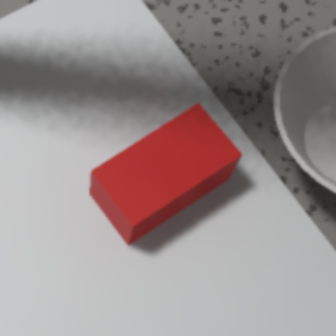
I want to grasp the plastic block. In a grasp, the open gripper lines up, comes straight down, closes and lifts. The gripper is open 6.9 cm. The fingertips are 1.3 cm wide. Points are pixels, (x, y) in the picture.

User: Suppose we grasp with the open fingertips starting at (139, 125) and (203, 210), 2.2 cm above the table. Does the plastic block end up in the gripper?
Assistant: Yes.
